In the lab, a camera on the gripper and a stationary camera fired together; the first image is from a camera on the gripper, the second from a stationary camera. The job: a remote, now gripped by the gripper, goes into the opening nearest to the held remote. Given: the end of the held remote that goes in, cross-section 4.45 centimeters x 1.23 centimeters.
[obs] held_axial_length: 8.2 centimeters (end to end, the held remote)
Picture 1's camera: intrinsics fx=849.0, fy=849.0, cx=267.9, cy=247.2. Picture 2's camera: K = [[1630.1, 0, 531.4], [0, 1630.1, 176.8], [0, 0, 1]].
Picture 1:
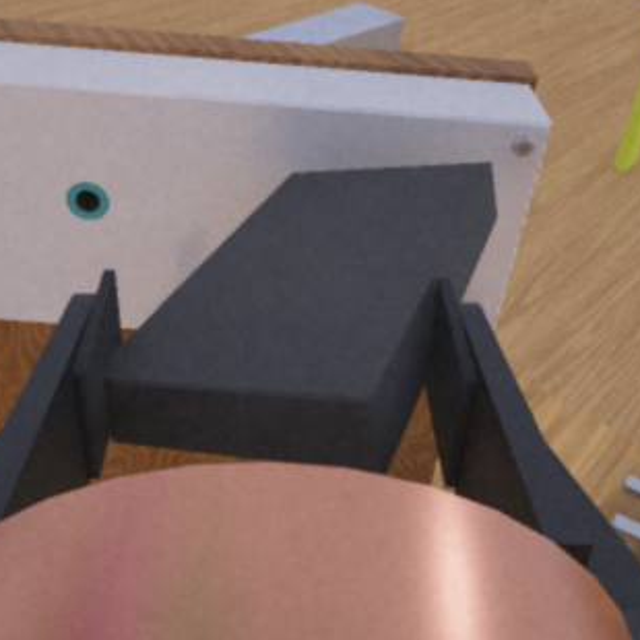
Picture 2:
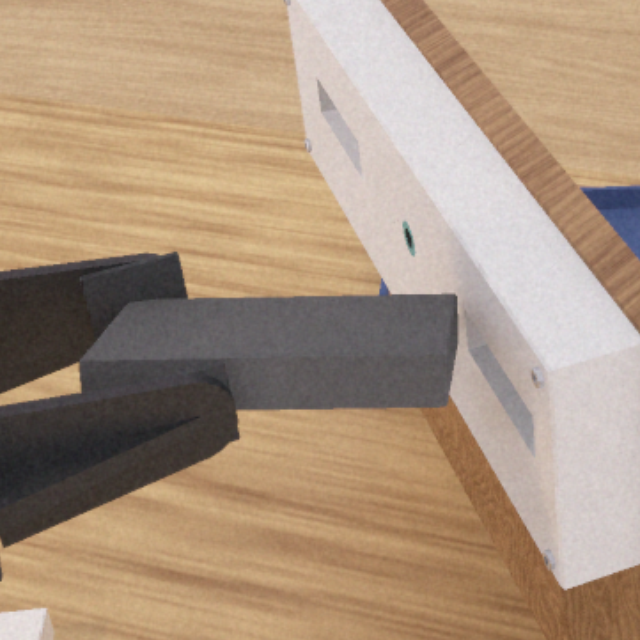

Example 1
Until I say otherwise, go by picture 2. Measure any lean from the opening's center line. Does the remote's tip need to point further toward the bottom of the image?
No

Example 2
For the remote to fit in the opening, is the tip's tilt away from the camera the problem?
No

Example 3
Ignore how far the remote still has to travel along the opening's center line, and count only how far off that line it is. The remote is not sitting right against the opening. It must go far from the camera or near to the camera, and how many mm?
Far from the camera, by 9.5 mm.

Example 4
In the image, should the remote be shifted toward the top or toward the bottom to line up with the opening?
Toward the bottom

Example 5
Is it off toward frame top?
Yes
